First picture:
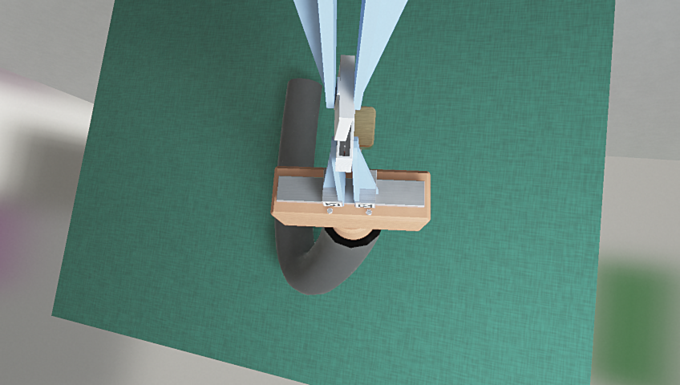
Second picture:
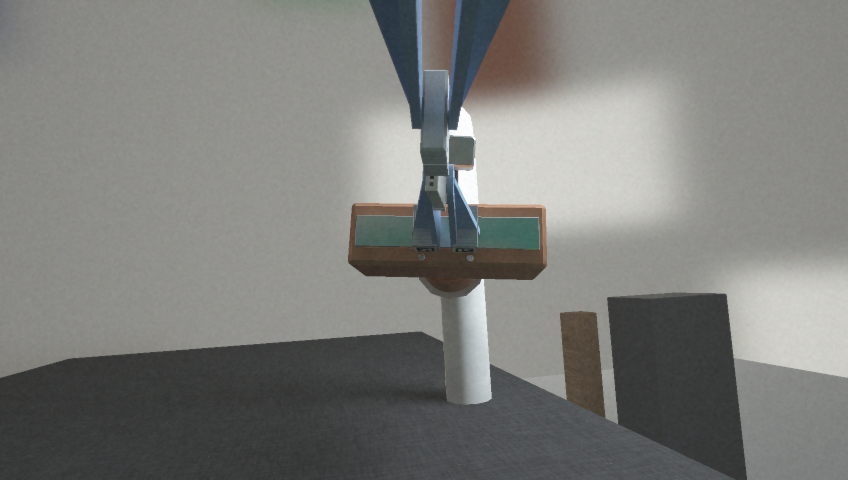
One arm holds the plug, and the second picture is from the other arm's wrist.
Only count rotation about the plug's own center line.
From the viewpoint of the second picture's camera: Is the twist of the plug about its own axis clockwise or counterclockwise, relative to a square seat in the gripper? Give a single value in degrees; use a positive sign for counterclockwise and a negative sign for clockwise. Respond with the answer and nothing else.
-1.9

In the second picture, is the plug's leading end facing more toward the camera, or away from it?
Toward
